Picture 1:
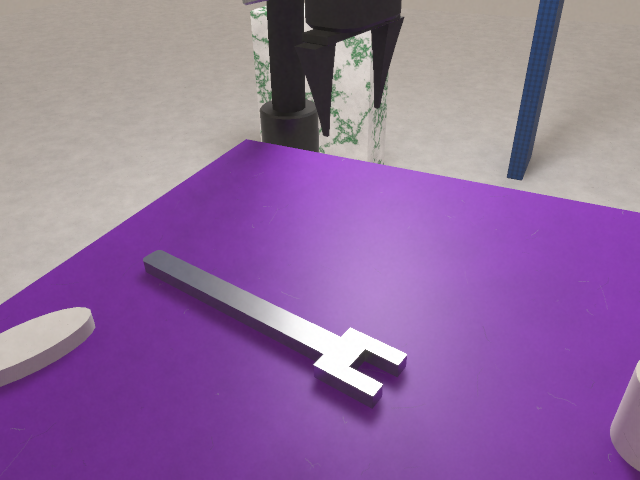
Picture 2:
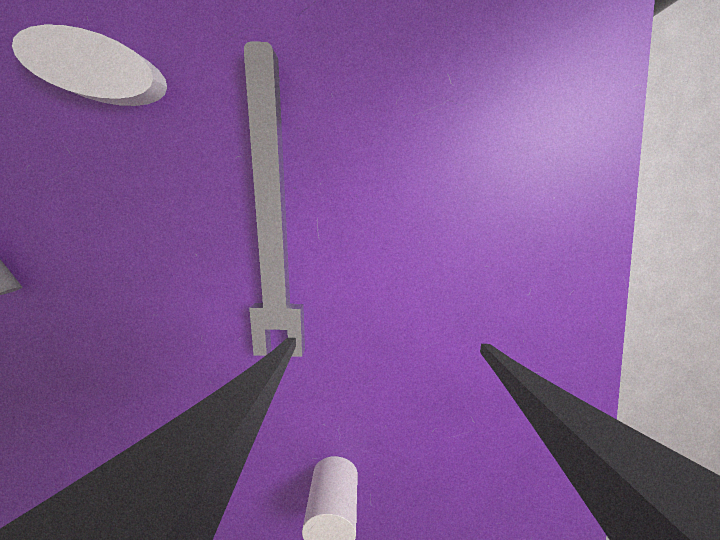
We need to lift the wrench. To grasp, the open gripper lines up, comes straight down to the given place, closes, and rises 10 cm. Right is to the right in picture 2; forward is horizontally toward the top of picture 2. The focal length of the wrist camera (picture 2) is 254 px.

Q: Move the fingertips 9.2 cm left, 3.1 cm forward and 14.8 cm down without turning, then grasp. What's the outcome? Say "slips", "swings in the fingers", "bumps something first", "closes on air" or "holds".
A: holds

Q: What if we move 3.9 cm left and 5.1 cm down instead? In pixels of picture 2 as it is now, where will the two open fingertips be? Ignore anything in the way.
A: (250, 295) and (369, 299)

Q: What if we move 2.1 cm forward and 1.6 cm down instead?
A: (302, 275) and (469, 279)

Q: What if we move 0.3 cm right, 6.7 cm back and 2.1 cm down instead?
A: (321, 439) and (454, 444)

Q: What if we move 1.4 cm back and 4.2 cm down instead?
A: (317, 326) and (443, 330)
